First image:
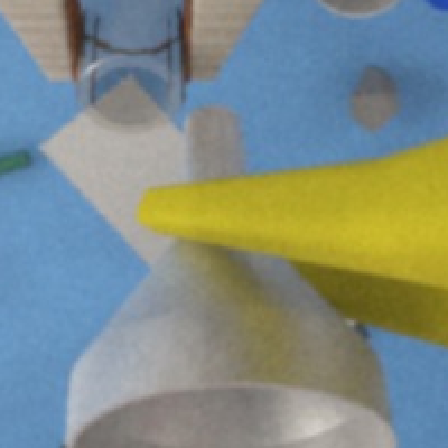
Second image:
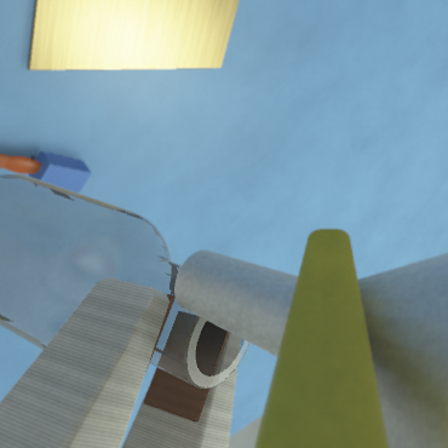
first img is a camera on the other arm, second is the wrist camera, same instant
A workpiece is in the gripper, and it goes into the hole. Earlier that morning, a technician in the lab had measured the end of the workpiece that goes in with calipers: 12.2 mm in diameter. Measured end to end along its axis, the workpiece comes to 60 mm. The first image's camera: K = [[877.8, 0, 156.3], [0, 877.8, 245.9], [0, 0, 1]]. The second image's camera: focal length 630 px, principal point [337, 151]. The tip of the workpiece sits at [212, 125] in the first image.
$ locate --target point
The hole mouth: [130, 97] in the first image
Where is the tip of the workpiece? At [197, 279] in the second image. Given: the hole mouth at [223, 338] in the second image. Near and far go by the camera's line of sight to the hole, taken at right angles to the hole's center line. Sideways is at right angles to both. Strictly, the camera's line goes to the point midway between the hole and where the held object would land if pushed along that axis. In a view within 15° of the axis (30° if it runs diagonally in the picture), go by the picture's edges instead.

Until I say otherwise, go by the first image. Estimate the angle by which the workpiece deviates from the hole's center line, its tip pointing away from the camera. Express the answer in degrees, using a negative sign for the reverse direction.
0

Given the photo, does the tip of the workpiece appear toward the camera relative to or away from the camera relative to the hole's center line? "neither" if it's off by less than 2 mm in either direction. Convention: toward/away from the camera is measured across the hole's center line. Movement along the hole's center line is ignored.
away

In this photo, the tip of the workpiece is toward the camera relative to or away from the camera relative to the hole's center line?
away
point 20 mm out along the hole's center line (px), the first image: [128, 191]
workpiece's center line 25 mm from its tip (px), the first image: [218, 244]
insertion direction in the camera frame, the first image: [0.00, -0.81, 0.59]
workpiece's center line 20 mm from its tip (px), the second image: [298, 319]
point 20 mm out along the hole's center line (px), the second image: [318, 380]
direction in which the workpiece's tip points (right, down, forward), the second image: [-0.84, -0.18, 0.51]
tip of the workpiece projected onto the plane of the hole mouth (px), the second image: [196, 279]
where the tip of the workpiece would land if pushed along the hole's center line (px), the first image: [212, 125]

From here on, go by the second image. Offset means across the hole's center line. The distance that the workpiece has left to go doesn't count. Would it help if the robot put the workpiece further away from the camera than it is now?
Yes

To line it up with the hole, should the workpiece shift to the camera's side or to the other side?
the other side
